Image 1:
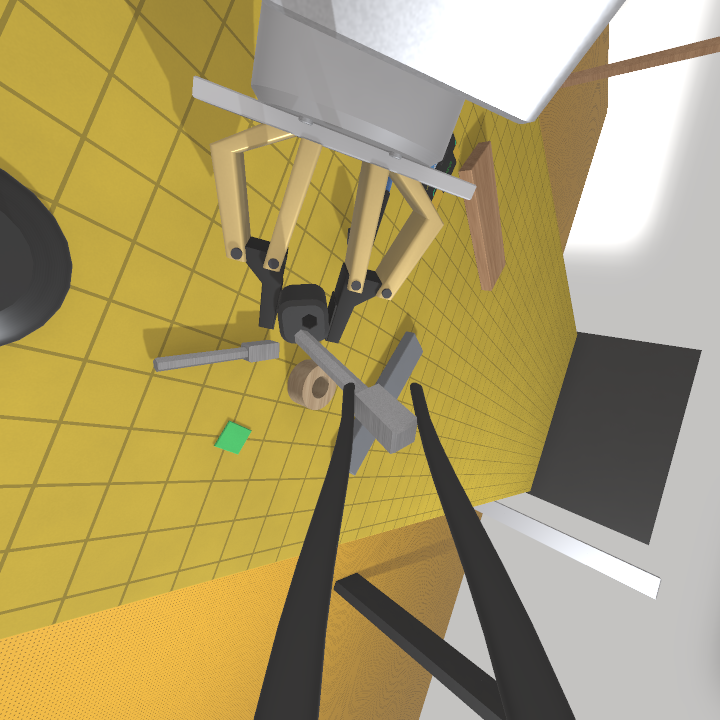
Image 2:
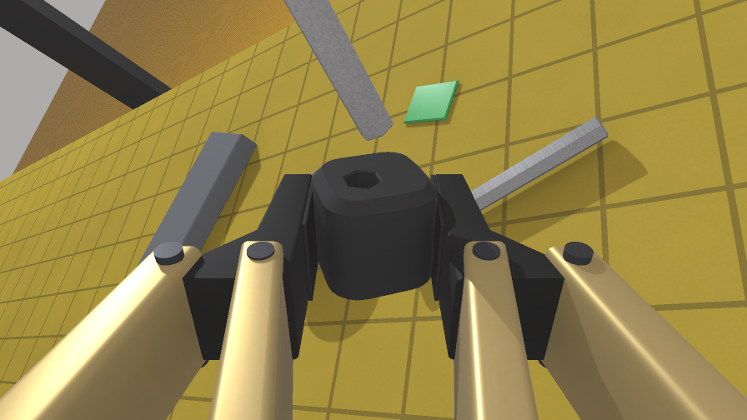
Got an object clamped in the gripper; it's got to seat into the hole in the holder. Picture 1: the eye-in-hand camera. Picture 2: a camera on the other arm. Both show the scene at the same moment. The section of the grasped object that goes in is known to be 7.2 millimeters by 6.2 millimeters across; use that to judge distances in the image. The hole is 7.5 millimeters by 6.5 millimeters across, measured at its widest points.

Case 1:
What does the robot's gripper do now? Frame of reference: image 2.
Swing the object's tail end 26° to the right and 5° away from the viewer, pivoting on its tip. Shift the object 3.1 mm to the left and 3.9 mm toward the viewer. Then guide it straight in.

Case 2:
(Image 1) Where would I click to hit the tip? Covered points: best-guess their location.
[300, 336]

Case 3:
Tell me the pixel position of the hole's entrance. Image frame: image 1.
[309, 321]

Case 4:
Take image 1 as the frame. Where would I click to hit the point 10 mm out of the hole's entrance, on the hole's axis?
[309, 331]

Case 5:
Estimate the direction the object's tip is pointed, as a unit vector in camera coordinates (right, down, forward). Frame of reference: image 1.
[-0.57, -0.49, 0.66]

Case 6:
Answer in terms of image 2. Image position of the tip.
[377, 130]

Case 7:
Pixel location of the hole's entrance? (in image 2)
[362, 178]

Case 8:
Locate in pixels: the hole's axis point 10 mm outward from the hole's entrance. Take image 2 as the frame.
[361, 131]

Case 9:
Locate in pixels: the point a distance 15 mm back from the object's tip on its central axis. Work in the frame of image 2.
[341, 63]

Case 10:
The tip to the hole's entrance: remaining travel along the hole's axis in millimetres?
8.5 mm

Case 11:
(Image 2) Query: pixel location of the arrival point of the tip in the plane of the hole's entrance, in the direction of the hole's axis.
[377, 169]

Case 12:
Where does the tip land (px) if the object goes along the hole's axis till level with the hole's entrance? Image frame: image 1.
[300, 327]

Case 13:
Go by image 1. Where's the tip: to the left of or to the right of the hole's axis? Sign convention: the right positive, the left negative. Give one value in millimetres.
-3.9

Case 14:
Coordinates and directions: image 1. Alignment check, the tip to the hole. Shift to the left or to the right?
right
